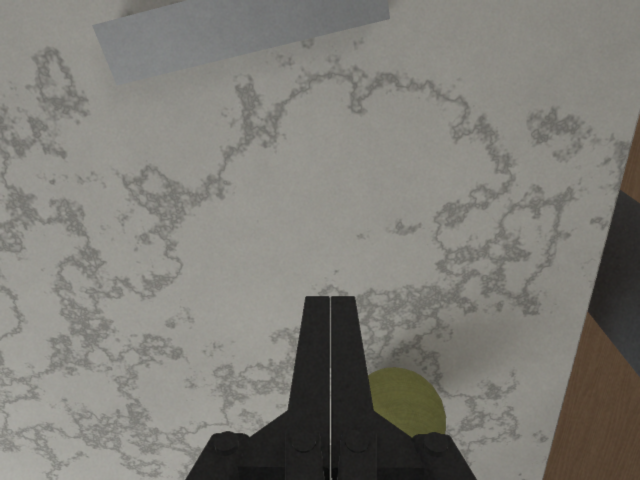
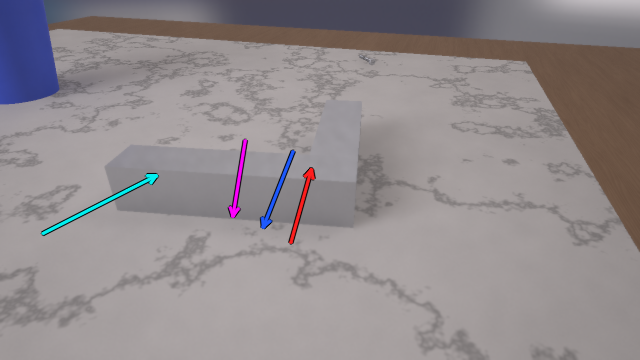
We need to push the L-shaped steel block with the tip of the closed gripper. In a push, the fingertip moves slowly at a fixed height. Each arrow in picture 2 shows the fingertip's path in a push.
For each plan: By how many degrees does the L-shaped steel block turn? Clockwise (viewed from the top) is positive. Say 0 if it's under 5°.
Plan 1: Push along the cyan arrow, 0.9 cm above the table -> 15
